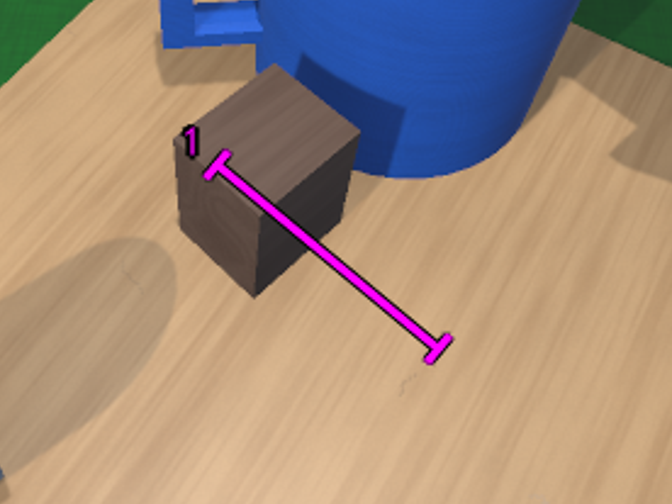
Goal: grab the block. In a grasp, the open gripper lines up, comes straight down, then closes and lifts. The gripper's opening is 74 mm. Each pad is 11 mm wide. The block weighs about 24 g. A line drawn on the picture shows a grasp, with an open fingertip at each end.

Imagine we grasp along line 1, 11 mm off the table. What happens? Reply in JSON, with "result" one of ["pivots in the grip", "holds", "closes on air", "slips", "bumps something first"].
{"result": "holds"}
